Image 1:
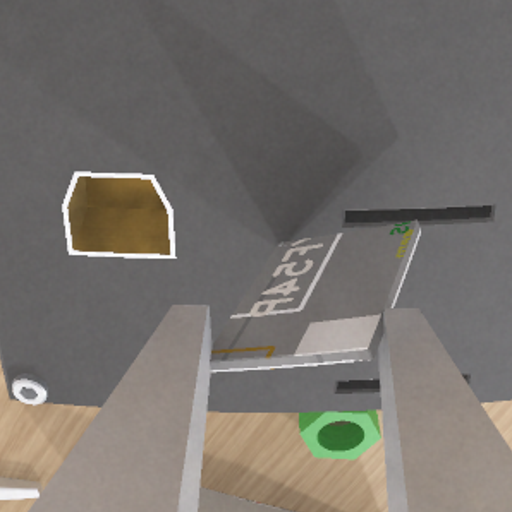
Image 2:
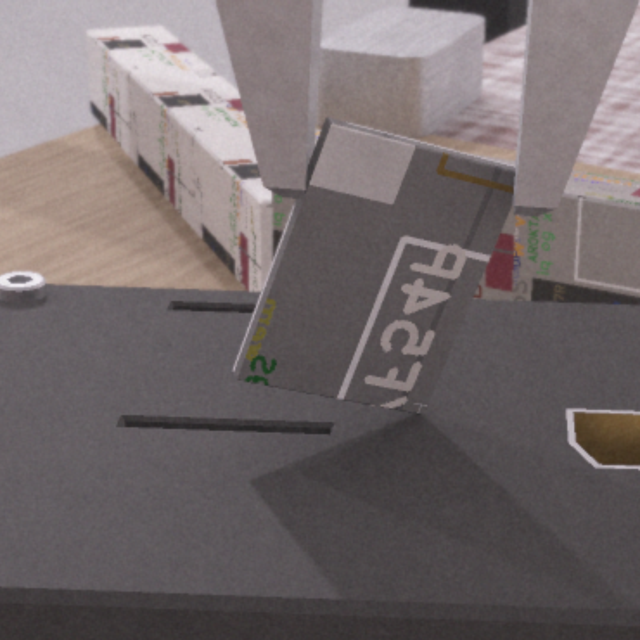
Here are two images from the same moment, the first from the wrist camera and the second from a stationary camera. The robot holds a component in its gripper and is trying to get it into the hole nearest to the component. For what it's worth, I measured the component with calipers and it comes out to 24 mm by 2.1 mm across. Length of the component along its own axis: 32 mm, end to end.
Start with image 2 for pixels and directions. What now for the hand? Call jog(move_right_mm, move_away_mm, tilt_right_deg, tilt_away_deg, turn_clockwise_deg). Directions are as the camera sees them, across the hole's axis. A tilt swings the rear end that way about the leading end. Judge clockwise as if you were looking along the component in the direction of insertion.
jog(-12.0, 0.2, -19, 3, 21)

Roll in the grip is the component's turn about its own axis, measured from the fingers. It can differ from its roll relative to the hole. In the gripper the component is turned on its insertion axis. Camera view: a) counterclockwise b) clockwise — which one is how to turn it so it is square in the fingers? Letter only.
b

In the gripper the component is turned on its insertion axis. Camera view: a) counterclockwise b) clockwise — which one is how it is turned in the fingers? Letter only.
a

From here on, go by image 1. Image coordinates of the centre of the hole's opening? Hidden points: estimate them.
(419, 216)

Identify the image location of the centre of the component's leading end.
(348, 237)

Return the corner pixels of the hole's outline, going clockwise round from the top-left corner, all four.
(345, 212), (492, 207), (490, 219), (344, 224)

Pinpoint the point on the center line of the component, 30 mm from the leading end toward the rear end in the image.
(288, 353)

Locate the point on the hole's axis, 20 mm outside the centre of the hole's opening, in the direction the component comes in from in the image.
(440, 289)

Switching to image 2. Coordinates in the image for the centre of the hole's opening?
(226, 424)

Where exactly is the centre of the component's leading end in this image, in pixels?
(329, 394)

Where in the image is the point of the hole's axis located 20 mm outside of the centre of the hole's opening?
(223, 262)

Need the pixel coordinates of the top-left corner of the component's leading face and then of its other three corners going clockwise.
(232, 371), (417, 406), (423, 415), (236, 380)

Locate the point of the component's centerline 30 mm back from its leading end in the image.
(421, 162)

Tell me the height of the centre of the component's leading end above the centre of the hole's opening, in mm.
3.9 mm

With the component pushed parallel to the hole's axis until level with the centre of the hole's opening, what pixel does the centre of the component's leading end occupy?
(329, 424)

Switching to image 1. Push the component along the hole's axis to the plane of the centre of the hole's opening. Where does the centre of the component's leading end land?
(346, 224)
